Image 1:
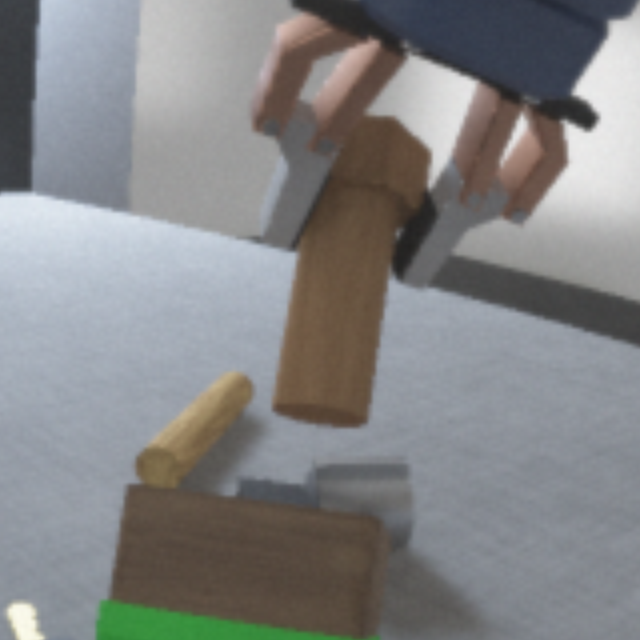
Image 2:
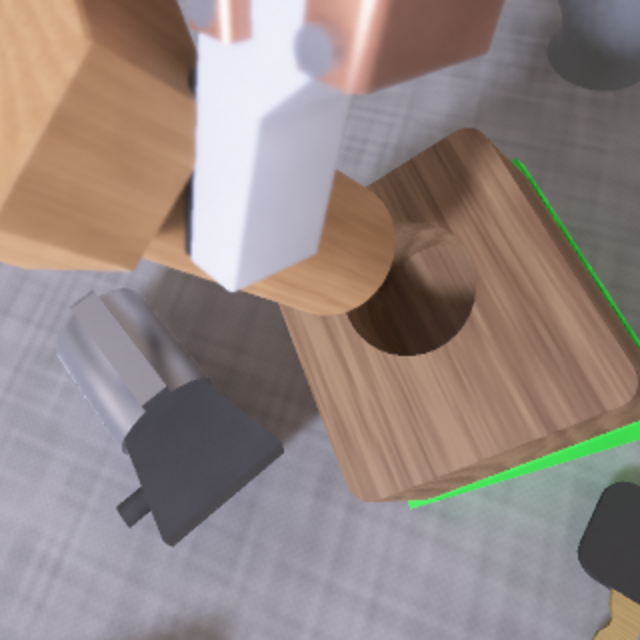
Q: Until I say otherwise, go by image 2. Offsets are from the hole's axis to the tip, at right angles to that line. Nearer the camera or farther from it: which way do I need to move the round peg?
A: Nearer the camera.

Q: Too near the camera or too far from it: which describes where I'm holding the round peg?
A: Too far from it.

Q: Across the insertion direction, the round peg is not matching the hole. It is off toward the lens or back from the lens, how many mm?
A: Back from the lens, 4.0 mm.

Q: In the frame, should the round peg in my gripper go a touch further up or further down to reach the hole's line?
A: down

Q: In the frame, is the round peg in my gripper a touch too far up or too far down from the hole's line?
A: up
